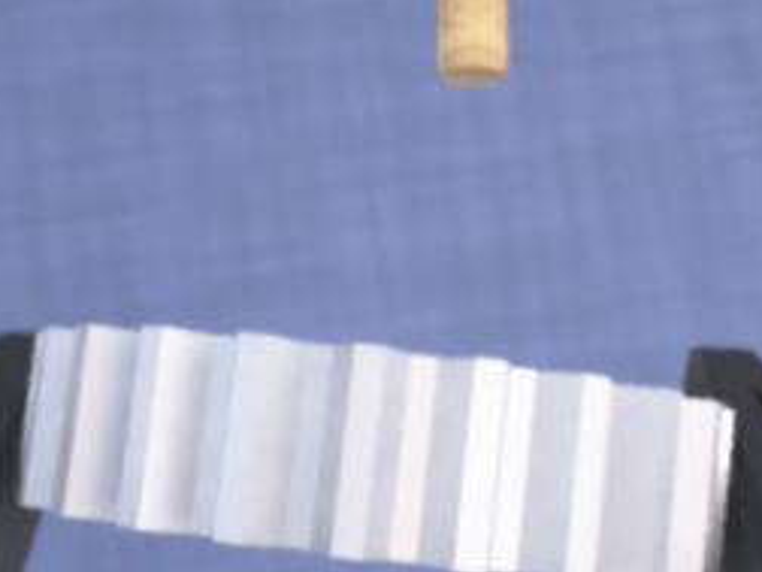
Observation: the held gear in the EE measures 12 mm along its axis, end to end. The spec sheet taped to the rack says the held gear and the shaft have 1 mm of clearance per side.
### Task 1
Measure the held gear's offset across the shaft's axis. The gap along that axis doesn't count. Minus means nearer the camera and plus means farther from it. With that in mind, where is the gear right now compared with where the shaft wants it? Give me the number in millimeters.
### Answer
+3 mm

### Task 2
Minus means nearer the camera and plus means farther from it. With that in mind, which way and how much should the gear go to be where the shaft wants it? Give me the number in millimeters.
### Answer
-3 mm

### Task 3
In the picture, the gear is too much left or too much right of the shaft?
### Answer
Too much left

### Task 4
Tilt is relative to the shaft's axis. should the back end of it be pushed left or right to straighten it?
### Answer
right
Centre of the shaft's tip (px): (472, 75)
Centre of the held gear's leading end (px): (382, 377)
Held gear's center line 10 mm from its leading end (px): (367, 509)
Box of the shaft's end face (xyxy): [439, 65, 506, 85]
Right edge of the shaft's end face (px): (506, 75)
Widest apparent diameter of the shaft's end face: 67 px
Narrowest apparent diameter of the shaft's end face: 19 px
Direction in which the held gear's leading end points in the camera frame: [0.11, -0.99, 0.11]
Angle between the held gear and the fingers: 49.2°

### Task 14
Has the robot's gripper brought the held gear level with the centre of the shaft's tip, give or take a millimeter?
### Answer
No
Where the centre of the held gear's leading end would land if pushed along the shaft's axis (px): (383, 88)
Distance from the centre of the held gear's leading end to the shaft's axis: 8 mm
